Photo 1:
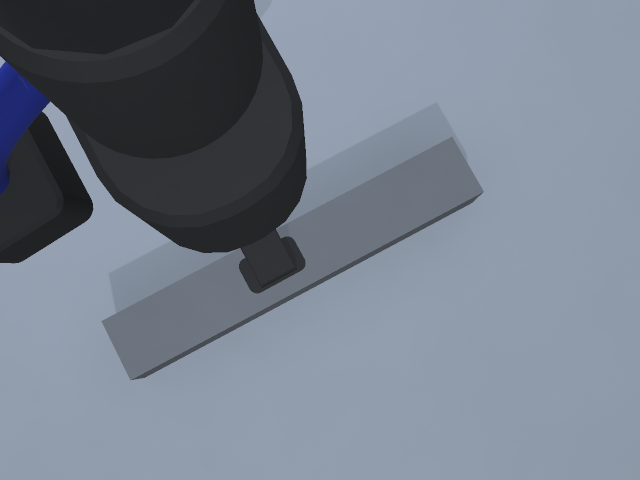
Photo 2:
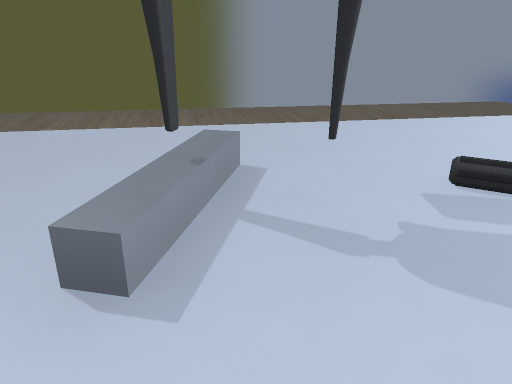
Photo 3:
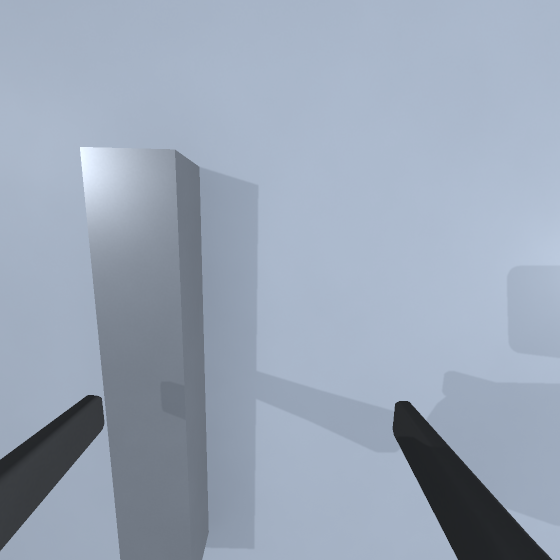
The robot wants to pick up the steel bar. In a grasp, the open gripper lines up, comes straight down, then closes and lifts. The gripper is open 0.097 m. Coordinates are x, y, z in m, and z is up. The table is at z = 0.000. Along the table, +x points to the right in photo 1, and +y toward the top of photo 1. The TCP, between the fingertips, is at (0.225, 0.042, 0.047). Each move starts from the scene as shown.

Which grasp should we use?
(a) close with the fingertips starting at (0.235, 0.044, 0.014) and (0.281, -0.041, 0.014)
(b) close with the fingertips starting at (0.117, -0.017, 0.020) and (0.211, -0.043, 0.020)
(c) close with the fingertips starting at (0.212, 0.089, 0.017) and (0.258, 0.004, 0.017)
(a)

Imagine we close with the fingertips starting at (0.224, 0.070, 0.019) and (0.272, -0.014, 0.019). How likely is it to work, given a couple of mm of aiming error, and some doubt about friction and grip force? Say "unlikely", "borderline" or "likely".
likely

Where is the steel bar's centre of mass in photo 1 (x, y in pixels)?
(295, 259)

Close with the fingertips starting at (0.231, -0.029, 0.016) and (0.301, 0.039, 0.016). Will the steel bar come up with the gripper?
No

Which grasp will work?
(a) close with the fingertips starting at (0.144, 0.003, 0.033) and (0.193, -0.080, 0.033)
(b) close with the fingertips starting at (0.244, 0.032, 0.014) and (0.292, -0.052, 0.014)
(b)
